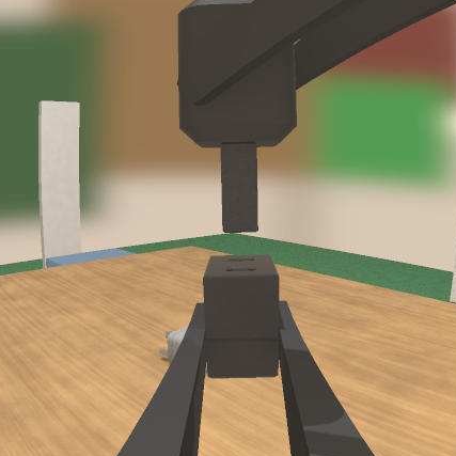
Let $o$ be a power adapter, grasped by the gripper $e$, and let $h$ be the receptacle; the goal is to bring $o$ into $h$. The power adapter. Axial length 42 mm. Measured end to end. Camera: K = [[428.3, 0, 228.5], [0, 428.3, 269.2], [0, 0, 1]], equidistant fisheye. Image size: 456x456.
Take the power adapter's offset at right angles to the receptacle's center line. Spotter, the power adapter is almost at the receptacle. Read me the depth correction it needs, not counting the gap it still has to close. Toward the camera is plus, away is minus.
-37.1 mm
